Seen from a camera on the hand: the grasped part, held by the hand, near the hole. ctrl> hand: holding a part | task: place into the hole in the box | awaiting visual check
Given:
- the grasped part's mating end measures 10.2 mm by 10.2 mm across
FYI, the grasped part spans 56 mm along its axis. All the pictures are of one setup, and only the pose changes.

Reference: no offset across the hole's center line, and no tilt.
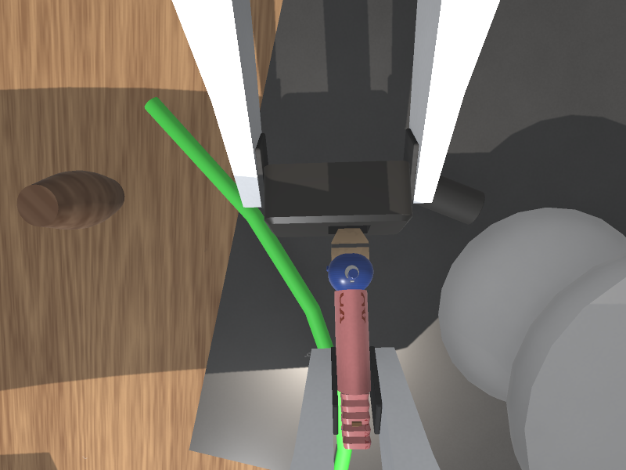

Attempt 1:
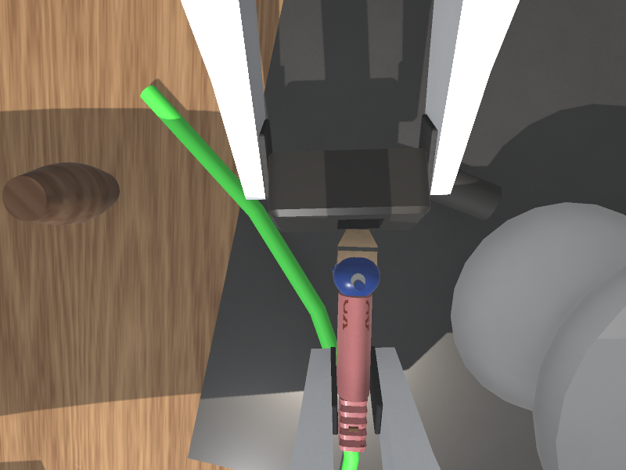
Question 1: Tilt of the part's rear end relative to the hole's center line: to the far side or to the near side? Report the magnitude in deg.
Far side, 9 degrees
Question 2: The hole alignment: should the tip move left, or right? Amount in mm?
Right, 0.8 mm
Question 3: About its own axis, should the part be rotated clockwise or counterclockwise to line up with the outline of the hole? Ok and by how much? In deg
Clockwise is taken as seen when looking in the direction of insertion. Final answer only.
0 degrees
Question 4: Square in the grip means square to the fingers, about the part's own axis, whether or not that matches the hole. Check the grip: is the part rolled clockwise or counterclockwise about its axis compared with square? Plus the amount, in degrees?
0 degrees
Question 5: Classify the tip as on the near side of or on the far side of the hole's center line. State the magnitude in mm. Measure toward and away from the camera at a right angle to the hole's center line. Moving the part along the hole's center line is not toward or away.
Far side, 3.2 mm
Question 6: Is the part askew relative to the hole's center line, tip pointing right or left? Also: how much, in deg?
Right, 4 degrees
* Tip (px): [357, 229]
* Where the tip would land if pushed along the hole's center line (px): [356, 226]
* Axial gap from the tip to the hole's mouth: 0.8 mm
